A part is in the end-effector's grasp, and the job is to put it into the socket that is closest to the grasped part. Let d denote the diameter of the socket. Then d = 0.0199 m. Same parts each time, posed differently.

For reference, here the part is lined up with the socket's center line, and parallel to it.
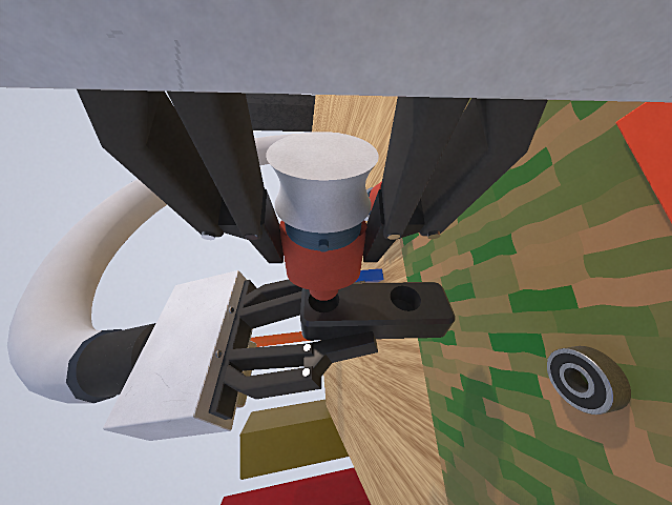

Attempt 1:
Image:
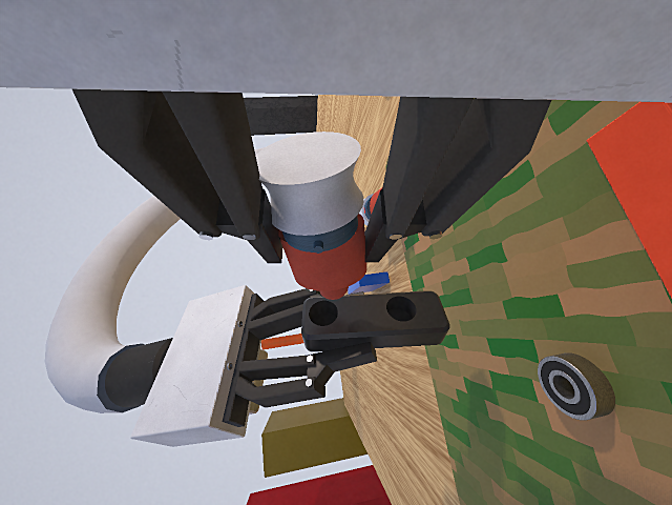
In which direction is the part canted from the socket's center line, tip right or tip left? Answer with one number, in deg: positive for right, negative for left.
4.8
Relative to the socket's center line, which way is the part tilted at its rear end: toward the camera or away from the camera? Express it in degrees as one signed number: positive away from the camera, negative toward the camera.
0.0
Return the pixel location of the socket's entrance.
[323, 312]
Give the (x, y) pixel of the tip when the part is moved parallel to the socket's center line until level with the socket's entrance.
[335, 310]

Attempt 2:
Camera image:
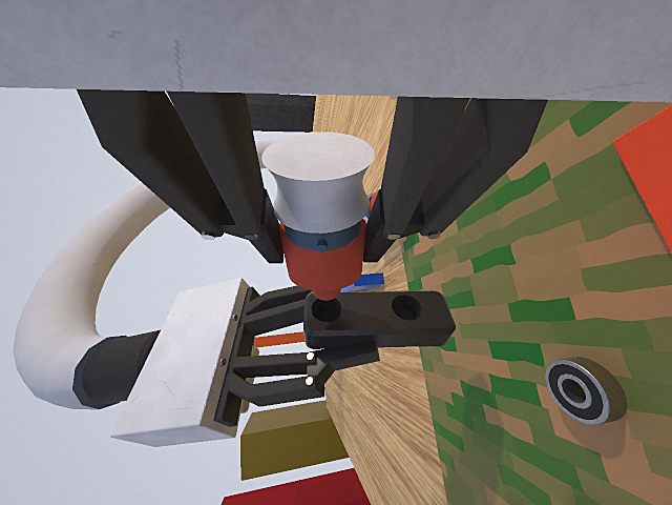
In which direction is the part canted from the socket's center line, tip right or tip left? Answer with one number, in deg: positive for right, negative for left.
2.2
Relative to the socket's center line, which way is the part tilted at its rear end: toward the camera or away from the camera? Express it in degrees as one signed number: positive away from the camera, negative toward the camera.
-0.2
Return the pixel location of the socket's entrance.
[326, 308]
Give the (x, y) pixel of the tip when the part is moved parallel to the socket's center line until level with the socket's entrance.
[326, 305]

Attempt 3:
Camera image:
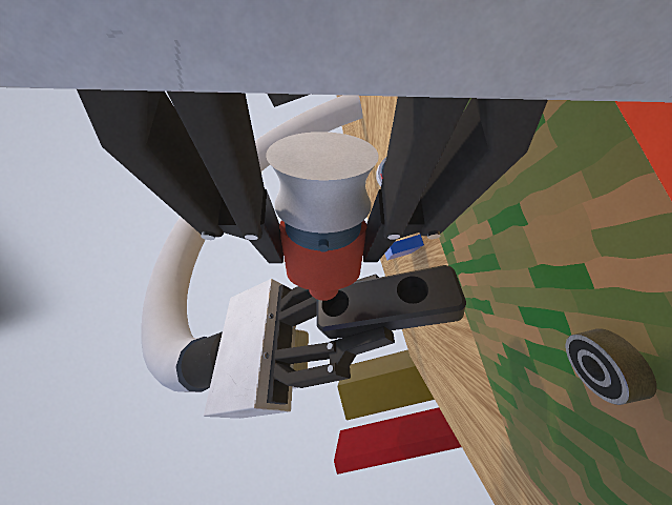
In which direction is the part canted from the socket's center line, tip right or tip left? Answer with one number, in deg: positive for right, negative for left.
-18.9
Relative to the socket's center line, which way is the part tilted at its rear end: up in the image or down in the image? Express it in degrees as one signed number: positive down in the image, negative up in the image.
-9.4
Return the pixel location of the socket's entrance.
[335, 303]
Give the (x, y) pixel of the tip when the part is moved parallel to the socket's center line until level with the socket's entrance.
[336, 306]

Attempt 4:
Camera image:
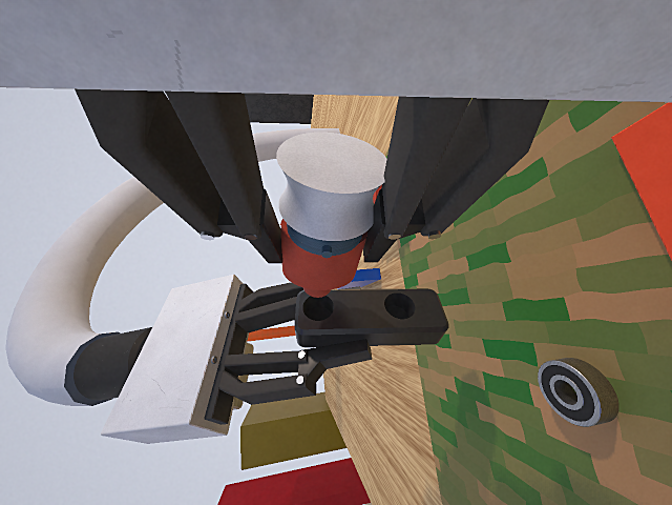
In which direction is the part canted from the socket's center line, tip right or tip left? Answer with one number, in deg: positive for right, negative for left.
-5.6
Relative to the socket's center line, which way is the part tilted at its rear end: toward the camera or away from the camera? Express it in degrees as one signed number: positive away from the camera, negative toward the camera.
-3.3
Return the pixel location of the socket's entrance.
[318, 306]
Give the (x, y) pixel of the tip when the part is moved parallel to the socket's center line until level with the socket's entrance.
[317, 299]

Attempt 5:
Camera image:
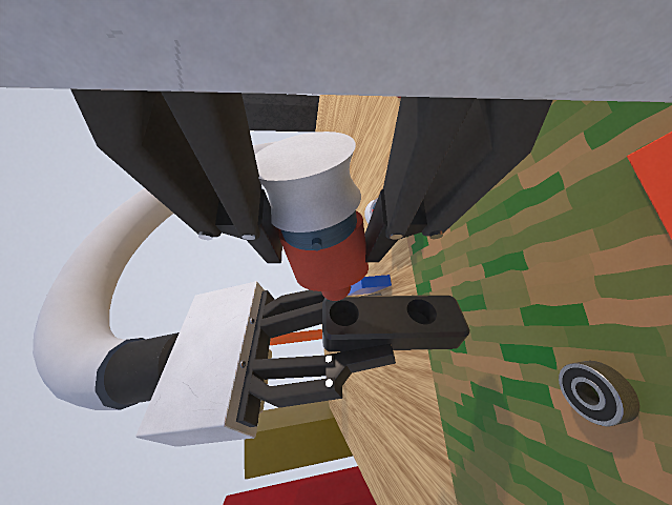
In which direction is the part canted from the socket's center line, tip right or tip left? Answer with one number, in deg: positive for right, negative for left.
11.1
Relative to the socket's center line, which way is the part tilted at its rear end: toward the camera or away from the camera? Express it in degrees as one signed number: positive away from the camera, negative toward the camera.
0.6
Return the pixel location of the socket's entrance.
[344, 312]
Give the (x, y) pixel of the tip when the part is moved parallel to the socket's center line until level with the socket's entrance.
[335, 311]

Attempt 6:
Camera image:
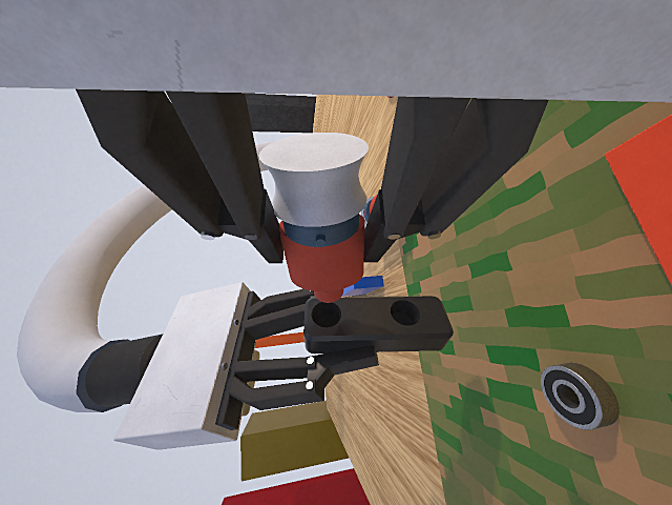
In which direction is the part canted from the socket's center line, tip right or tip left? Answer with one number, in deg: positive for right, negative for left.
4.5
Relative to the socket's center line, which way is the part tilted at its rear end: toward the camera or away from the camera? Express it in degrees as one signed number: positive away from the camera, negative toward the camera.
3.8
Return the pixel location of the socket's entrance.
[326, 313]
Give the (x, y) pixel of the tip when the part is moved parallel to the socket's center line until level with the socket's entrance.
[328, 312]
